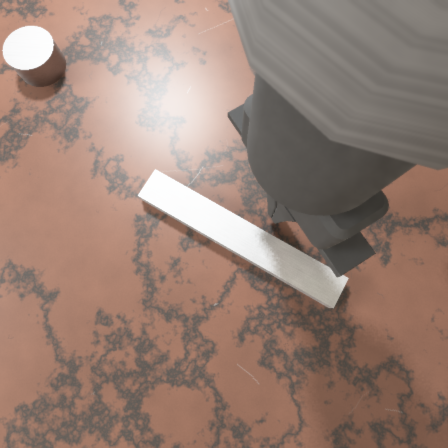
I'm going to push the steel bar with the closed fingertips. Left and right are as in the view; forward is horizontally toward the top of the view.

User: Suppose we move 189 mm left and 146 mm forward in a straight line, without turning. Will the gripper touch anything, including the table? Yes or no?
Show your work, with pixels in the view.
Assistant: Path of the gripper's tip: (277, 214) to (47, 47)
Height above the table: 8 mm to 8 mm
After 212 mm, a finger hits the solid steel cylinder at (52, 49).
Answer: Yes
